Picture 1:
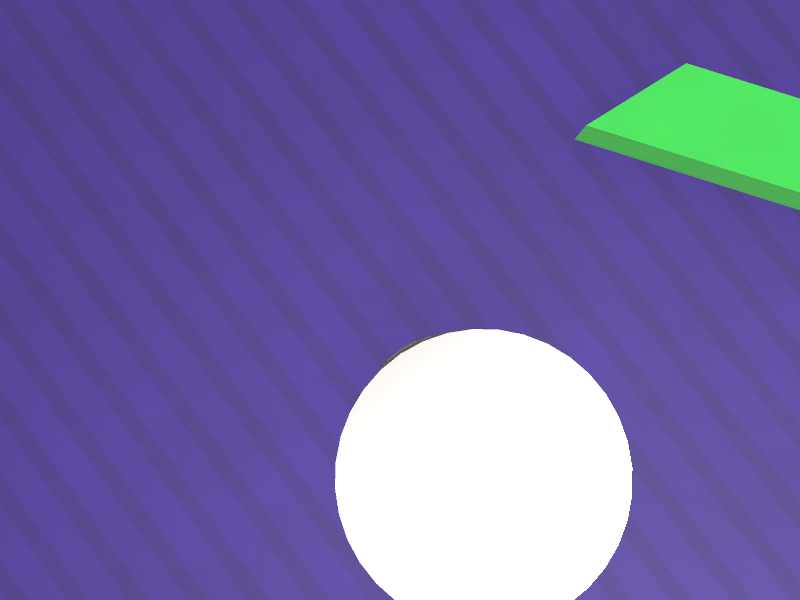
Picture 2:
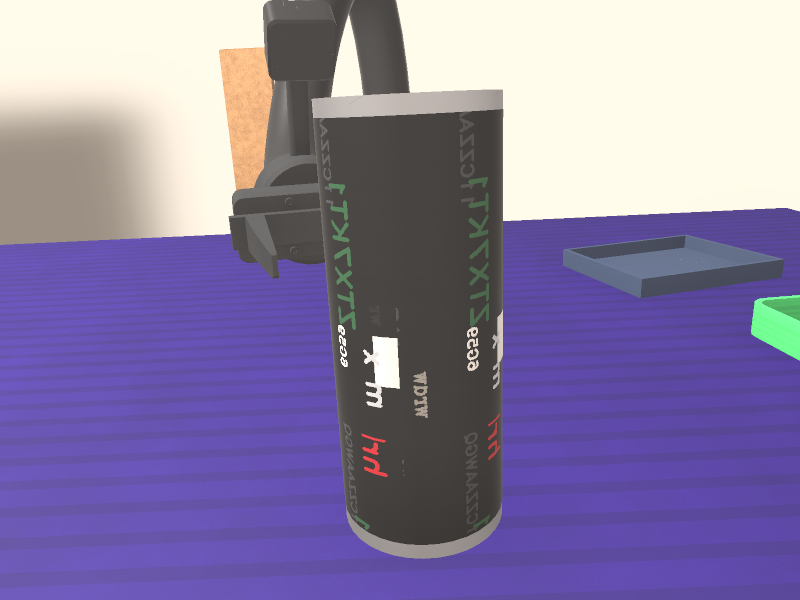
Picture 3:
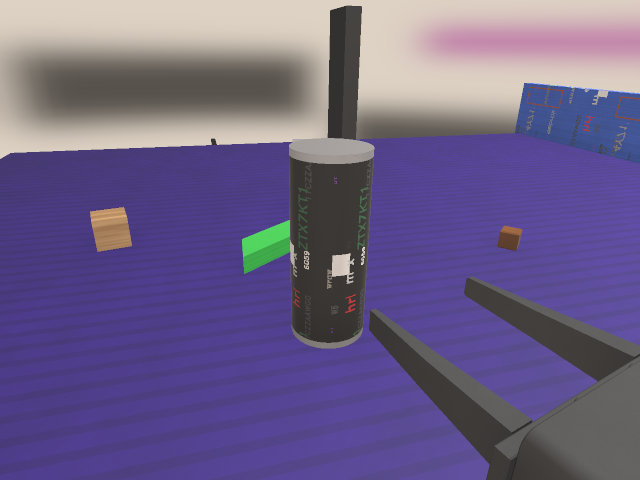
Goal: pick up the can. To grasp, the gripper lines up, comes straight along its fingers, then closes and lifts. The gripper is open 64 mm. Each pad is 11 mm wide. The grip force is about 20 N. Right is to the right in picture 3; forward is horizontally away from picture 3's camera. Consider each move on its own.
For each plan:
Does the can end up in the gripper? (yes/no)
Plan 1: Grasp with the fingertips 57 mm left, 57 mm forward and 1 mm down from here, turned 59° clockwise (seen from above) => no
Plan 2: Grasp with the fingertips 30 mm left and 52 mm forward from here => no
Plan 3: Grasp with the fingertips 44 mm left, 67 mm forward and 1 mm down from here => yes
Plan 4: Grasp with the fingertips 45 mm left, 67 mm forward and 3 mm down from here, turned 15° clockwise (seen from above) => yes
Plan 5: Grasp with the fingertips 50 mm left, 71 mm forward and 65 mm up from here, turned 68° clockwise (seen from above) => yes
